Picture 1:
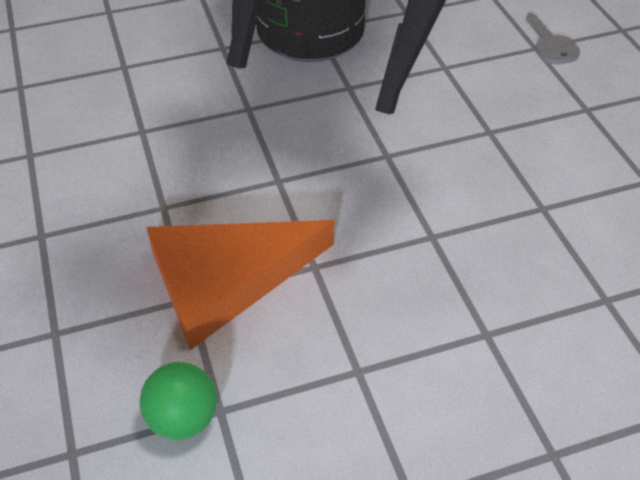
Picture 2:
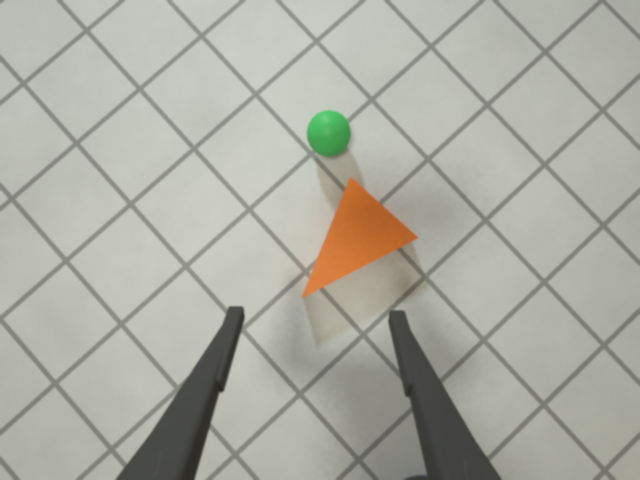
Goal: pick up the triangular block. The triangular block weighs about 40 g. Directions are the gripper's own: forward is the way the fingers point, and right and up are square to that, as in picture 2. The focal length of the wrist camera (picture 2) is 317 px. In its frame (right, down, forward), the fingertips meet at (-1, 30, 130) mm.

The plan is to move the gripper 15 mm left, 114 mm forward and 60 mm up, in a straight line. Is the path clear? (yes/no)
yes

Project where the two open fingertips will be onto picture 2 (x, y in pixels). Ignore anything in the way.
(249, 107) and (344, 109)

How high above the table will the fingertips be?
35 mm

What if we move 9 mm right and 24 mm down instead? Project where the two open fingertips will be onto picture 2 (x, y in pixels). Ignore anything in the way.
(271, 350) and (402, 353)

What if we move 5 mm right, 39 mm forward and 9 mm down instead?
(270, 271) and (381, 274)

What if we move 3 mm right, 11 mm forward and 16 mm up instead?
(254, 263) and (397, 267)

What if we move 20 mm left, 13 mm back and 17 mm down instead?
(194, 363) and (339, 367)

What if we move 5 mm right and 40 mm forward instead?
(270, 256) and (383, 259)

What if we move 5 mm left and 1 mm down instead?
(231, 313) and (374, 317)

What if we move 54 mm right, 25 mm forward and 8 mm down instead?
(366, 290) and (486, 293)

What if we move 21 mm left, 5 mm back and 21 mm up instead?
(179, 277) and (342, 281)
